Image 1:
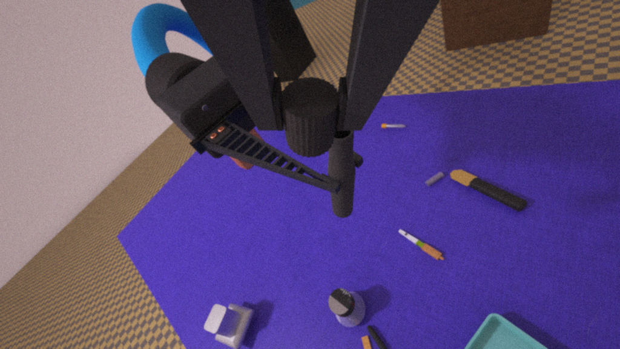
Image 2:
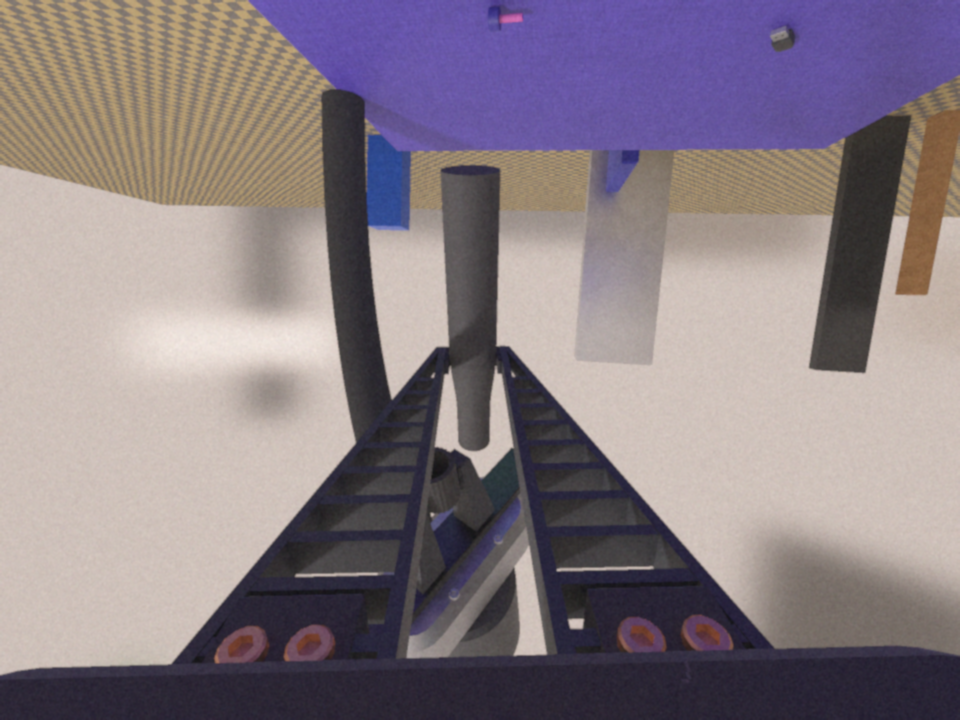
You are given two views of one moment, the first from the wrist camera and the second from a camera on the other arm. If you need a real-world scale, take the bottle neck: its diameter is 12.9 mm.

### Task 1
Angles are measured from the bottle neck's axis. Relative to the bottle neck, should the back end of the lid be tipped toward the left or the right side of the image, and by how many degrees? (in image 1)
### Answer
Toward the left side, 7.3 degrees

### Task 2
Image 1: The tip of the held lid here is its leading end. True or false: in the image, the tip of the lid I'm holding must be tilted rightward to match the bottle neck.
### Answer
True

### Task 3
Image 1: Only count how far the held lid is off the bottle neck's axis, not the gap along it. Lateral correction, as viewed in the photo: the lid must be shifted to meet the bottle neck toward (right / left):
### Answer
Right

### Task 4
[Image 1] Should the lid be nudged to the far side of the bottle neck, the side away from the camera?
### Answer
Yes

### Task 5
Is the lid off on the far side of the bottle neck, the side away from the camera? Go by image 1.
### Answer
No

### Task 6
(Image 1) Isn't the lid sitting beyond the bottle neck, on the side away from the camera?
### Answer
No
